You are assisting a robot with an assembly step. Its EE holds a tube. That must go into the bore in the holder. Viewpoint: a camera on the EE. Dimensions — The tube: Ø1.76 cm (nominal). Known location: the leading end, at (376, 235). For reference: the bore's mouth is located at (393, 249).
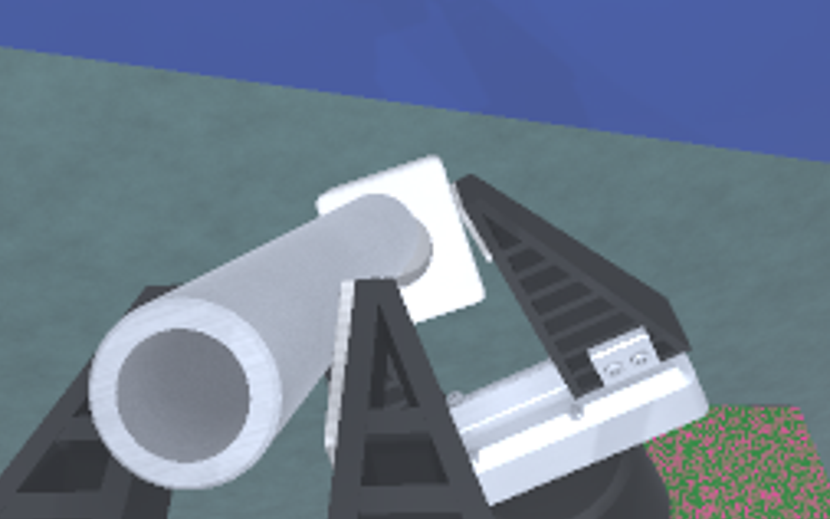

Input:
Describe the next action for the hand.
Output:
Swing the tube's tail end 5° right, pivoting on its leading end. Move the tube 2.9 mm right and 5.6 mm down in the image. Then guide it straight in.
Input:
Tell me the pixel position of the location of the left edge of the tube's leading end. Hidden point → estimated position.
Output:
(334, 235)
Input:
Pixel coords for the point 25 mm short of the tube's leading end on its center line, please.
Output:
(358, 250)
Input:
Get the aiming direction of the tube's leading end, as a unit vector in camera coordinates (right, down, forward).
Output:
[0.06, -0.10, 0.99]
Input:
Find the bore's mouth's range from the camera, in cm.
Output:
25.1 cm
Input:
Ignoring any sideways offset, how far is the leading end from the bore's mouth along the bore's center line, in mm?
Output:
Unclear when looking along the axis: probably 15 to 42 mm. A look from the side would settle it.
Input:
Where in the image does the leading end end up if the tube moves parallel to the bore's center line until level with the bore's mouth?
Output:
(380, 225)
